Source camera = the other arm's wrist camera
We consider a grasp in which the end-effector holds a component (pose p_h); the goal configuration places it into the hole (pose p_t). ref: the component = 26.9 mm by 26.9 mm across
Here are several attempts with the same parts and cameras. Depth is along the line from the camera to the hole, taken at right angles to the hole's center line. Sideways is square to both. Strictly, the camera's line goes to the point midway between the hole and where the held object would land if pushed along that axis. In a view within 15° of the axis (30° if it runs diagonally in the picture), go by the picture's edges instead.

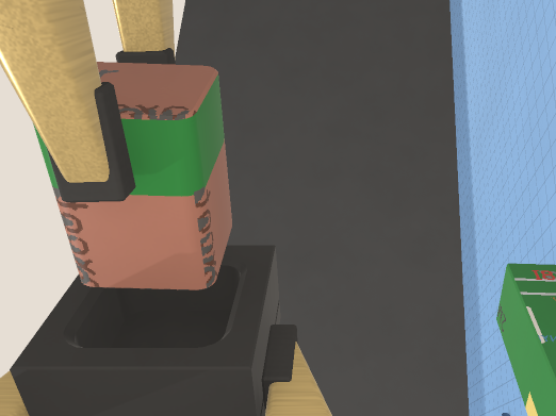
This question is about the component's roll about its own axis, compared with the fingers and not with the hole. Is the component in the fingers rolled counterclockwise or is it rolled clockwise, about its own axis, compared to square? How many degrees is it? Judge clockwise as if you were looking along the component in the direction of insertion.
0 degrees
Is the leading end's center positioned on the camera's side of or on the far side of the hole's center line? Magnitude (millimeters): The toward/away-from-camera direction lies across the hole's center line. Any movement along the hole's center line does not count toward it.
far side, 5.4 mm
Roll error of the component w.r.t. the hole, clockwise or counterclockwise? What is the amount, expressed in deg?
0 degrees
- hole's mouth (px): [162, 296]
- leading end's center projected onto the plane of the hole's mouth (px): [168, 281]

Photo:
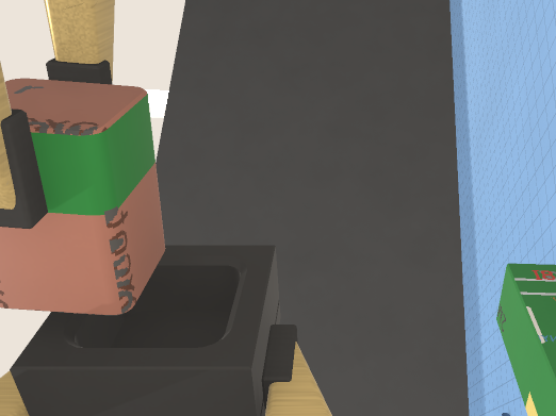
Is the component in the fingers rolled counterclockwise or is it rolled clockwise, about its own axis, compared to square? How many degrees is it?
0 degrees
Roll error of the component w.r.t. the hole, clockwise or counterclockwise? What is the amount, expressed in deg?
clockwise, 1 degree
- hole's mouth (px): [162, 296]
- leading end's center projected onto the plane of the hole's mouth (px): [93, 298]

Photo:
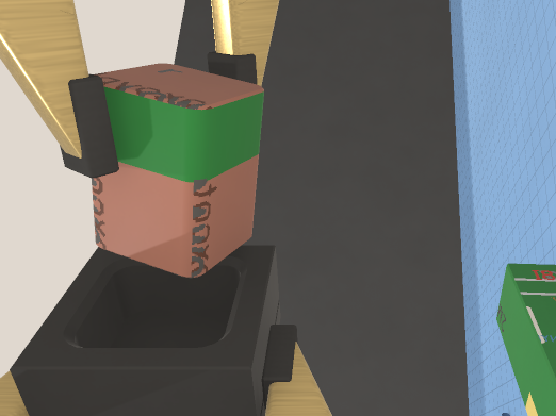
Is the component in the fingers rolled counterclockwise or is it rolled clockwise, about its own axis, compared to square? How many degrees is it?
counterclockwise, 19 degrees
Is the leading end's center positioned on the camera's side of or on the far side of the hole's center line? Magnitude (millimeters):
far side, 13.7 mm
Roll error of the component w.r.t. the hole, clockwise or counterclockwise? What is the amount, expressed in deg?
clockwise, 21 degrees
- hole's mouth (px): [162, 296]
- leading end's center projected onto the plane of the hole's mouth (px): [181, 259]
